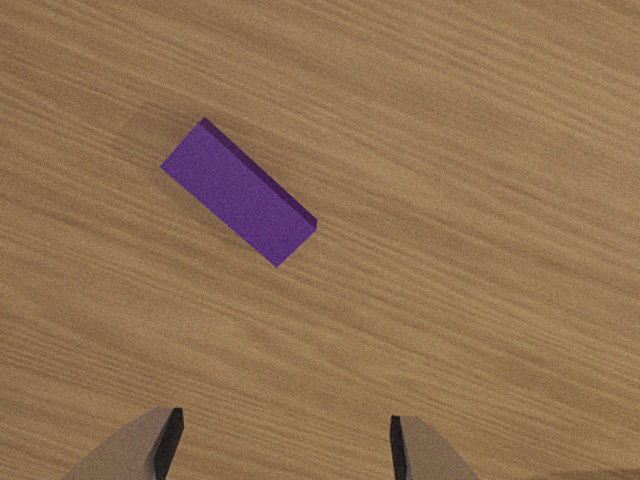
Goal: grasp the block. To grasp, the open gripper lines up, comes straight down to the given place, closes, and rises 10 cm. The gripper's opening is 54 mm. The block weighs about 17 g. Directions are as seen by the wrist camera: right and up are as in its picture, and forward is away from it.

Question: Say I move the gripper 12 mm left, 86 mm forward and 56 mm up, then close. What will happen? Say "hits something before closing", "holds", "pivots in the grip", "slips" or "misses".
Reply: holds

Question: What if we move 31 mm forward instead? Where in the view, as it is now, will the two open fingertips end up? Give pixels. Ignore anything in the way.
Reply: (208, 385) and (377, 391)

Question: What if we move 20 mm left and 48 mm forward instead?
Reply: (160, 372) and (314, 377)

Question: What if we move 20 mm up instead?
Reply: (183, 339) and (389, 346)

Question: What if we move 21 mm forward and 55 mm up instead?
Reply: (201, 212) and (381, 218)

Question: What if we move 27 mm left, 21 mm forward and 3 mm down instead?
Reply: (113, 404) and (291, 411)

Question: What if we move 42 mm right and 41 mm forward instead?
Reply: (337, 377) and (497, 382)
